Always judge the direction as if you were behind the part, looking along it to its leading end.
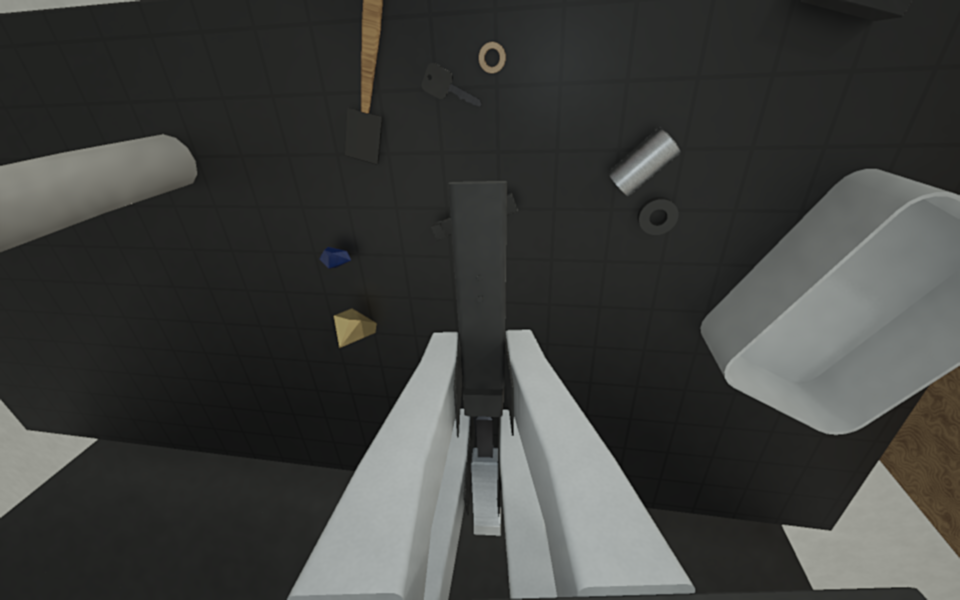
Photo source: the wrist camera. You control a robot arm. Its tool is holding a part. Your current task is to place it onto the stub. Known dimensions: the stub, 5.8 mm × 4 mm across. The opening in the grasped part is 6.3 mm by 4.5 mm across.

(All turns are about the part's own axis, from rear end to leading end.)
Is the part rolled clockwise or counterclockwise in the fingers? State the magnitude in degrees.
5 degrees clockwise
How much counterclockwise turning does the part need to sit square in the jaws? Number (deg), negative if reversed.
5
